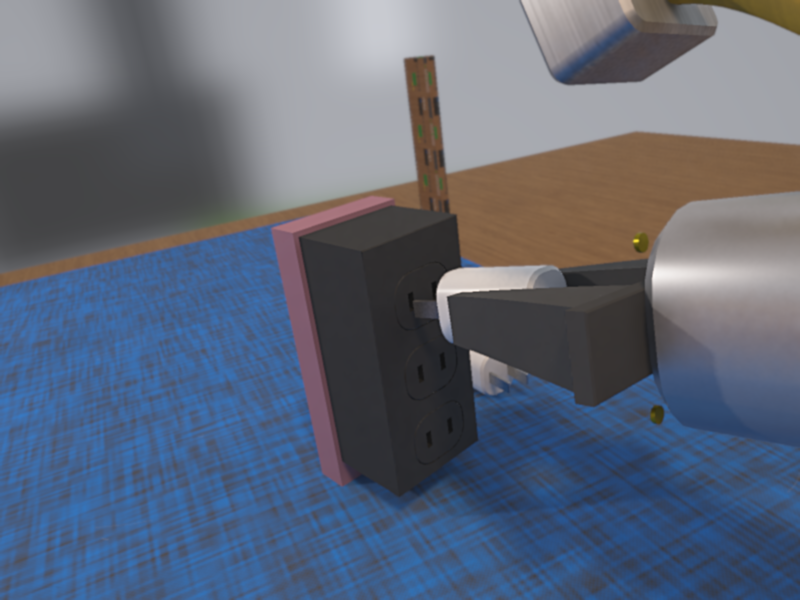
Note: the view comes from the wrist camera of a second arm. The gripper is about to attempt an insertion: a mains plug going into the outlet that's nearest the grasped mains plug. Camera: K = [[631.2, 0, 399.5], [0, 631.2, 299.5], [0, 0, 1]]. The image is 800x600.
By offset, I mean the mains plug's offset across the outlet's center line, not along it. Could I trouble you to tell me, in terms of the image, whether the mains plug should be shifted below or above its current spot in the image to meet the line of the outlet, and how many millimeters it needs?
Above, 3.0 mm

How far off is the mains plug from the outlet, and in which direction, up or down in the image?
3.0 mm down

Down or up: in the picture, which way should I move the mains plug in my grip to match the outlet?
up

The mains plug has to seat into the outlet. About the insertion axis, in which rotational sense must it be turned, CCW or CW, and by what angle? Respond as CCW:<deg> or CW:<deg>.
CCW:7

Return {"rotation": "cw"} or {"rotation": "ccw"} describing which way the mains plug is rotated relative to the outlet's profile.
{"rotation": "cw"}

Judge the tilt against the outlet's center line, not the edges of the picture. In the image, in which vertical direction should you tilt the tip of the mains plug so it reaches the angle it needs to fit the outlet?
Up

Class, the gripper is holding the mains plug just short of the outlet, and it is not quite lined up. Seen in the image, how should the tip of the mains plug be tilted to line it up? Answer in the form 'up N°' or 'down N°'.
up 11°
